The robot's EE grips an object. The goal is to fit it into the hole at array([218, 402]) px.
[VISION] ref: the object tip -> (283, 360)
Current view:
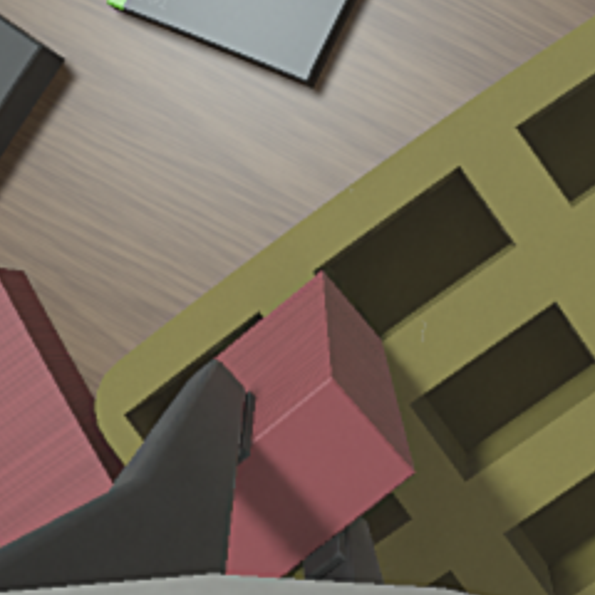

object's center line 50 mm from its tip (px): (279, 459)
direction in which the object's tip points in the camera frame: [-0.15, -0.37, 0.92]
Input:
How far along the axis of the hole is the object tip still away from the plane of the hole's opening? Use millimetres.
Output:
Hard to tell when looking along the axis: roughly 0 to 16 mm. A side view would settle it.
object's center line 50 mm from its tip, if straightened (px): (228, 403)
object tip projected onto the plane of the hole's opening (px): (287, 357)
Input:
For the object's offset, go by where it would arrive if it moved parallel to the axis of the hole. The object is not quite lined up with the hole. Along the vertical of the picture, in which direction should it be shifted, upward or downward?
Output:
Downward
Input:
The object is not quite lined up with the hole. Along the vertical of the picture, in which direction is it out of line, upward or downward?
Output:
Upward
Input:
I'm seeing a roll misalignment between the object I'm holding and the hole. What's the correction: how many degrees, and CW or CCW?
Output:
3° CW
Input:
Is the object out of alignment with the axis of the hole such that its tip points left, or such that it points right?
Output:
left
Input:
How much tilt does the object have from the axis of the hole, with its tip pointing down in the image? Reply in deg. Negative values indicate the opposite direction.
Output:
-9
